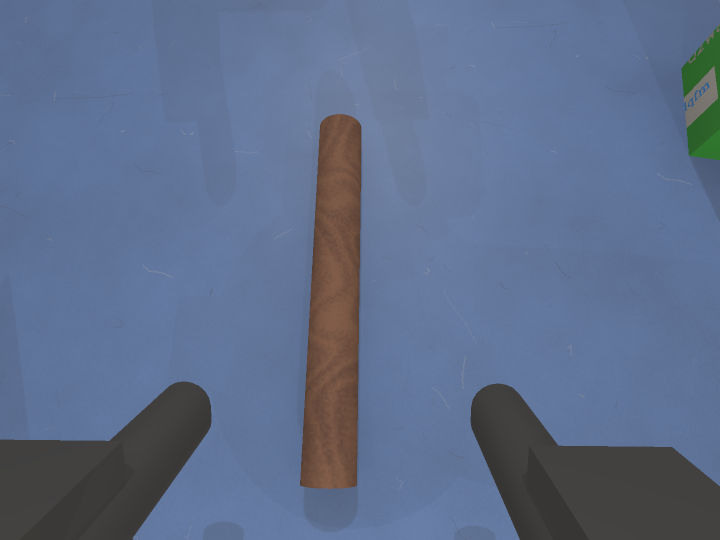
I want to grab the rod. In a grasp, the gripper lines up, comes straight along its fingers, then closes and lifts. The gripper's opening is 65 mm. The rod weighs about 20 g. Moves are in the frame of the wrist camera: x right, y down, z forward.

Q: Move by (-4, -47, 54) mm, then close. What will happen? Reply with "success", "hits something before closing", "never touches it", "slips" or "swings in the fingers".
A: success
